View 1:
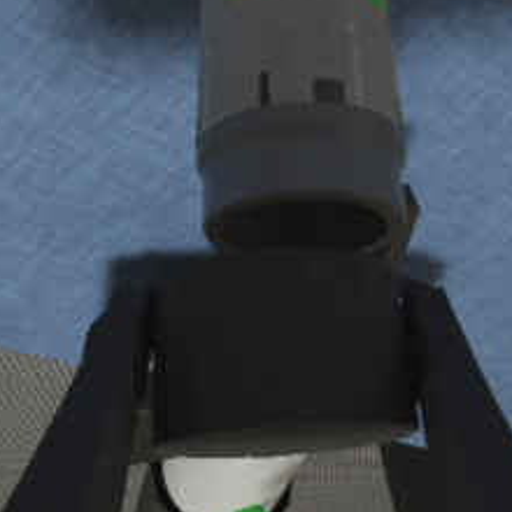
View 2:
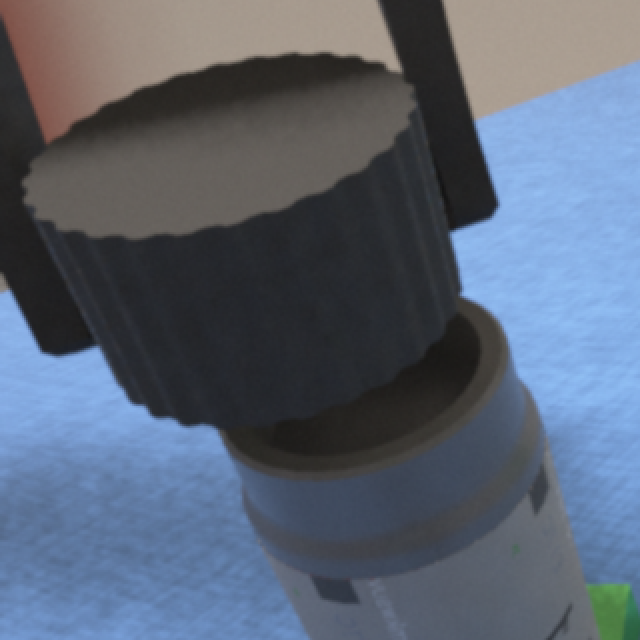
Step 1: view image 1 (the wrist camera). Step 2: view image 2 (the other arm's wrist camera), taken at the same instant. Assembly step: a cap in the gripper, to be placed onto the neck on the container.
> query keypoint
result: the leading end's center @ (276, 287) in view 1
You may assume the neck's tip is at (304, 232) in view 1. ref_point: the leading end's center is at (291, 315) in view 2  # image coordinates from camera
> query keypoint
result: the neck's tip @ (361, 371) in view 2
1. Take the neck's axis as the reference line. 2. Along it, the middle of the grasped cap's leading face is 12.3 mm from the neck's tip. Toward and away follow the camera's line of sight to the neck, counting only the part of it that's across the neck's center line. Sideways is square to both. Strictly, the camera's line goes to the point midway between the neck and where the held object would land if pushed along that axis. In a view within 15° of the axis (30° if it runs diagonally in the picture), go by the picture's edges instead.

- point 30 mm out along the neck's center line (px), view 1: (312, 377)
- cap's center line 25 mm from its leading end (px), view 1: (284, 417)
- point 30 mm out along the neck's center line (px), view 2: (297, 203)
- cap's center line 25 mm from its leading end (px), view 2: (234, 163)
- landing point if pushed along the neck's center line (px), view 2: (317, 378)
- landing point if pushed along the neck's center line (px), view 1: (274, 231)
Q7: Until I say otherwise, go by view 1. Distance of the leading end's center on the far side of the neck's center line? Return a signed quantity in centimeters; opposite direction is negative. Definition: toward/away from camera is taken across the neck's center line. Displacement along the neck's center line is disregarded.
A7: -0.17
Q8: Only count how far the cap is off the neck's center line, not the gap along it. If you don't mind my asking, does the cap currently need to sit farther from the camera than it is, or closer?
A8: farther
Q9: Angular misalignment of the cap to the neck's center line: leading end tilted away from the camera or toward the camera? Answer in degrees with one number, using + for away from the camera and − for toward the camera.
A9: 0
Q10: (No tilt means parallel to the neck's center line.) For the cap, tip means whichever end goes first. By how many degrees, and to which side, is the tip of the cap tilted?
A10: 2° to the left
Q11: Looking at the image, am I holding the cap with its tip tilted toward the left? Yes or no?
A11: Yes
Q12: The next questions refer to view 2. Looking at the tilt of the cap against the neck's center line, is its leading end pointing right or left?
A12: left
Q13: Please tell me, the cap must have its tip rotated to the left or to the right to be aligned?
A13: To the right.
